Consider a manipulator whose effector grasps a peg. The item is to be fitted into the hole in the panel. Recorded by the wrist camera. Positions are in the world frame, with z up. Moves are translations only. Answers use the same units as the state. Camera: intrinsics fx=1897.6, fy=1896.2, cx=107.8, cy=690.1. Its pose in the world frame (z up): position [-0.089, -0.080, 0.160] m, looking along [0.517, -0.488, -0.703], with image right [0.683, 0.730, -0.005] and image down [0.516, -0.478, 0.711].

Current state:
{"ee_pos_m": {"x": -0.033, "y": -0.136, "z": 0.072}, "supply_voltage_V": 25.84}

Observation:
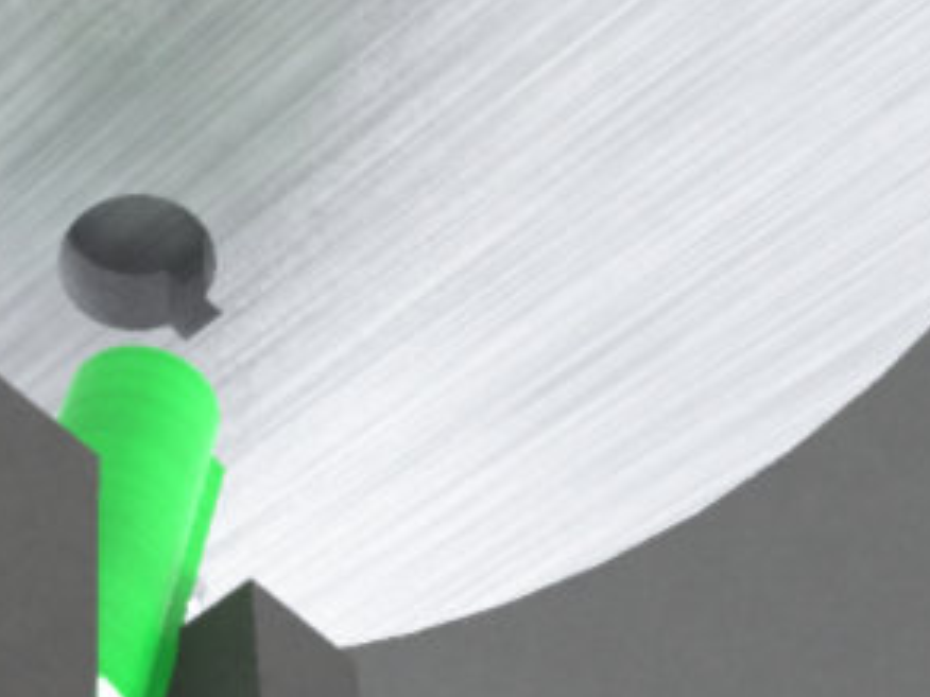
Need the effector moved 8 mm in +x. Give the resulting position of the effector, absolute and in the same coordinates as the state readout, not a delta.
{"x": -0.025, "y": -0.136, "z": 0.072}

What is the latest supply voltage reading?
25.84 V

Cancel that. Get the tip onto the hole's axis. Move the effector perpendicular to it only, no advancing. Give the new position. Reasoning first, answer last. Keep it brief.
Now at {"x": -0.033, "y": -0.136, "z": 0.072}
Move by {"x": -0.002, "y": 0.001, "z": 0.000}
x: -0.033 - 0.002 = -0.035
y: -0.136 + 0.001 = -0.135
z: 0.072 + 0.000 = 0.072
=> {"x": -0.035, "y": -0.135, "z": 0.072}
